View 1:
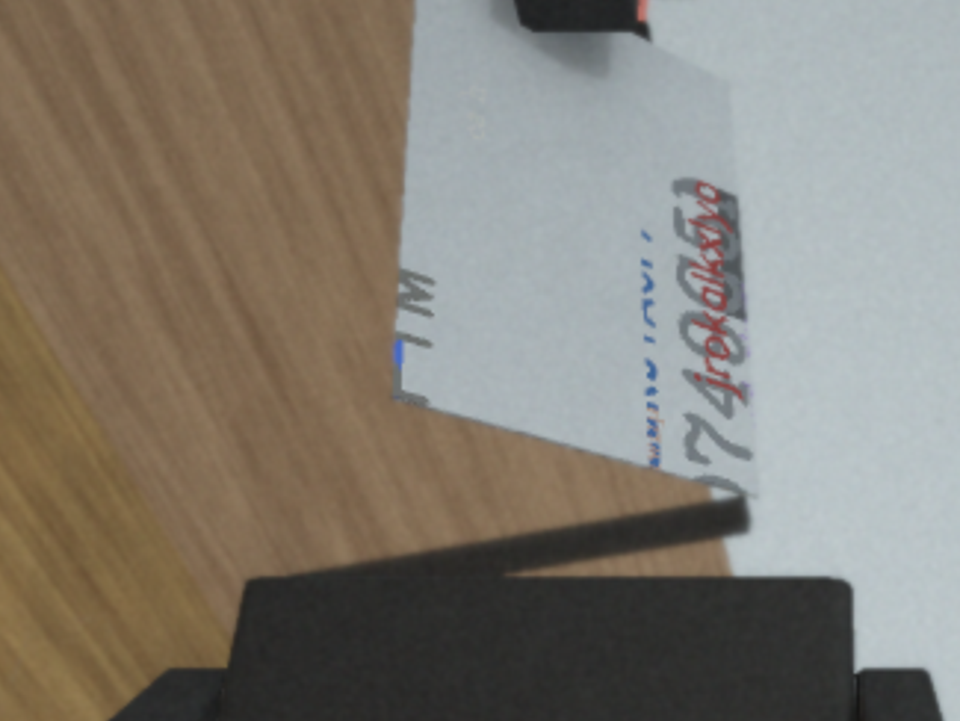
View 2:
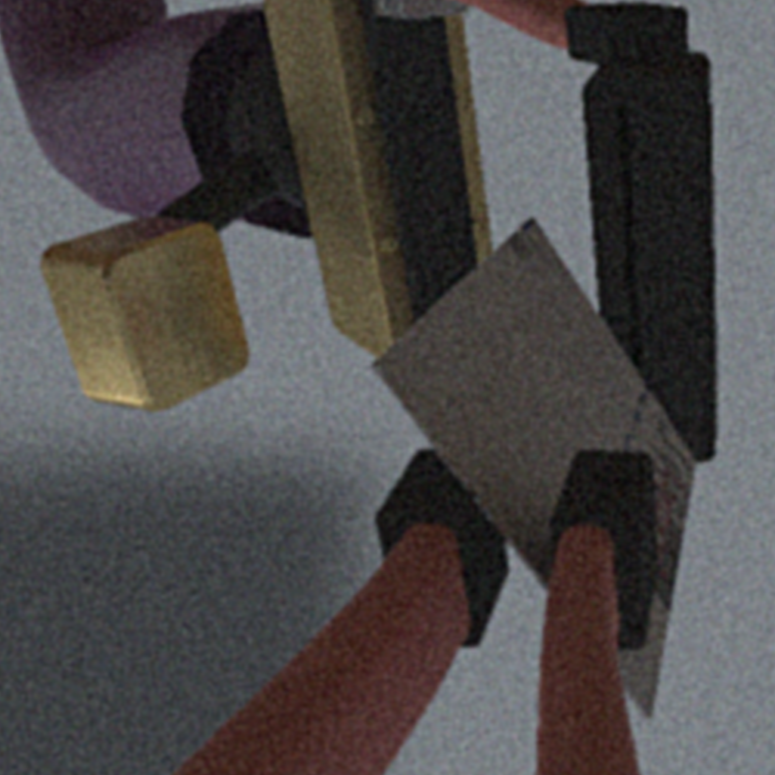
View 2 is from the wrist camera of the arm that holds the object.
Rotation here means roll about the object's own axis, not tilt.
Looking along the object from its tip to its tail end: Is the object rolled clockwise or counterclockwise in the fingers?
clockwise
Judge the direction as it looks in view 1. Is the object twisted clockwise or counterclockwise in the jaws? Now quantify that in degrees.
31° clockwise
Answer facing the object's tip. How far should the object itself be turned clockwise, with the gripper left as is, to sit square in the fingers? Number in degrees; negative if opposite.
-31
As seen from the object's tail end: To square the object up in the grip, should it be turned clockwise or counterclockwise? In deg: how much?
31° clockwise
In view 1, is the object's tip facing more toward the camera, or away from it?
toward
